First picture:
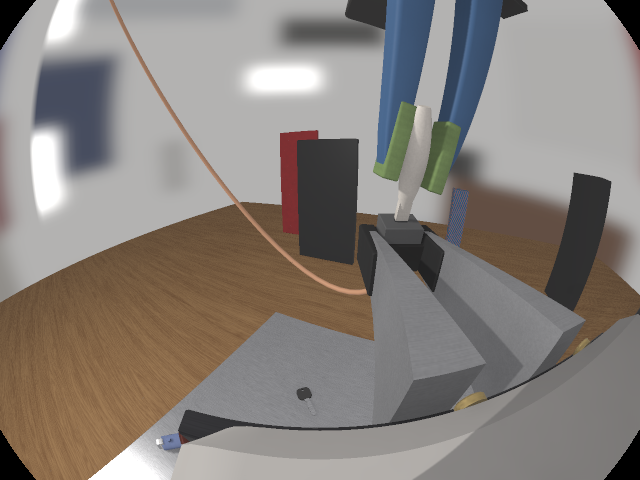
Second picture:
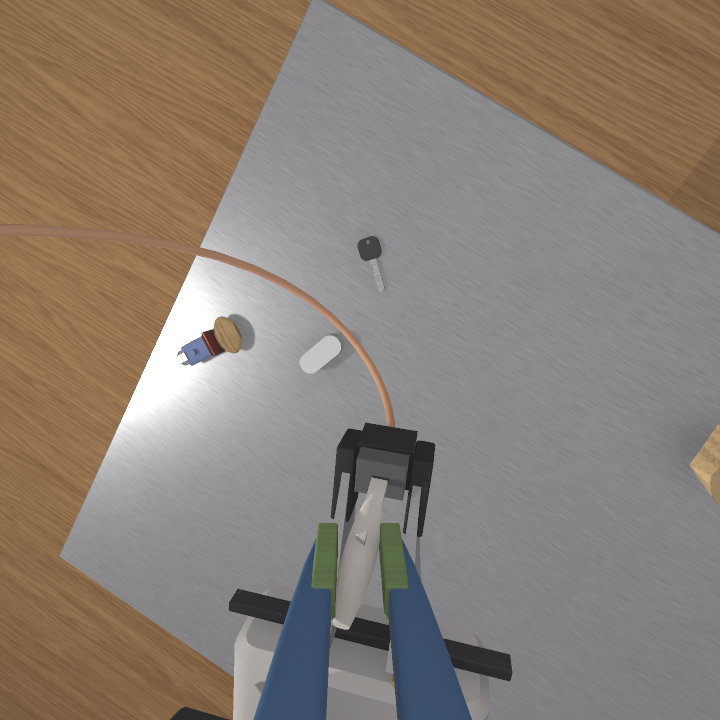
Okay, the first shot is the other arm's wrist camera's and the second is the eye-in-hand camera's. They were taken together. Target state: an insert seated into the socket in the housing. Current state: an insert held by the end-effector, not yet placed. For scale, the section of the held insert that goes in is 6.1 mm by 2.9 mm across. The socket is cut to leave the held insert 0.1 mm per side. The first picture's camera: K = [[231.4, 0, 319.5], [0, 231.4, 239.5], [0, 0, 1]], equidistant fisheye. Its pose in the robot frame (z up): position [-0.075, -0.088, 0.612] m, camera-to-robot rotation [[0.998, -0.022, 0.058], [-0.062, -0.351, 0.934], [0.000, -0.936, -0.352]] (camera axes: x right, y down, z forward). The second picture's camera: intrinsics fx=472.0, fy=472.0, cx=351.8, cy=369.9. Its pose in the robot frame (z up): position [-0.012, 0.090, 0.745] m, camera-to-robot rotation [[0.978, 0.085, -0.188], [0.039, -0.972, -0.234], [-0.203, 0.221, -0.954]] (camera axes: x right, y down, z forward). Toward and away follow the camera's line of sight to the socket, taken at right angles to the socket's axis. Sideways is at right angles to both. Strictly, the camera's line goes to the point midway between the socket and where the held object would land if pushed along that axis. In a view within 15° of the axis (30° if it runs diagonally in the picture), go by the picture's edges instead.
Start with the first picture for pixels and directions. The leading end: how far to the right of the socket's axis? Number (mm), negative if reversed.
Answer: -0.1
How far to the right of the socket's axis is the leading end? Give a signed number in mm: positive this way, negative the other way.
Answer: -0.1
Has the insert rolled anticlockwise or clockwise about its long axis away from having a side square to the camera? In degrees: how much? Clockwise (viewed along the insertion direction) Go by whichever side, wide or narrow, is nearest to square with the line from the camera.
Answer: Hard to tell from this view: somewhere between 13 degrees anticlockwise and 49 degrees anticlockwise. I'd look again from closer, or from another side.
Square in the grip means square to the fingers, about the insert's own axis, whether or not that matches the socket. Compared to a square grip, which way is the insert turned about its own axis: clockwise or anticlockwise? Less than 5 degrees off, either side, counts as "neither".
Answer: neither
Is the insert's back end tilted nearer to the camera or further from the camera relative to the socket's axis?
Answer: Nearer
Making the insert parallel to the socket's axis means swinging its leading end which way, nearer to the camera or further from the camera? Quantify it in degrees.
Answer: 13 degrees nearer
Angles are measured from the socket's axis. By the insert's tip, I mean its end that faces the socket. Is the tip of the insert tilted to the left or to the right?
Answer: The tip is tilted to the left.
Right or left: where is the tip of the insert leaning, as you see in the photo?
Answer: left
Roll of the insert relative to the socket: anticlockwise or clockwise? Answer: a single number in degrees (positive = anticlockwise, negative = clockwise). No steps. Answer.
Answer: 0
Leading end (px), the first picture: (400, 219)
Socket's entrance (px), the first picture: (400, 220)
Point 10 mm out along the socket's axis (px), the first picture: (404, 200)
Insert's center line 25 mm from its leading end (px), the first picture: (412, 172)
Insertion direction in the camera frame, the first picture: [0.00, 0.85, 0.53]
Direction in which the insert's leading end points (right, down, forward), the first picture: [0.03, 0.70, 0.72]
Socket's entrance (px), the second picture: (379, 480)
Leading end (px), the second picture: (379, 481)
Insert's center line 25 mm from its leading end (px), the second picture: (363, 540)
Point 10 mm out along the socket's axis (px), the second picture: (375, 497)
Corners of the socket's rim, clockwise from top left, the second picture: (371, 475), (388, 478), (387, 485), (371, 482)
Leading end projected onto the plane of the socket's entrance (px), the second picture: (379, 480)
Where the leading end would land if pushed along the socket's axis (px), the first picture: (400, 220)
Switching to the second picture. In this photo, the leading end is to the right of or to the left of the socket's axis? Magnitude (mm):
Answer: 0.0 mm
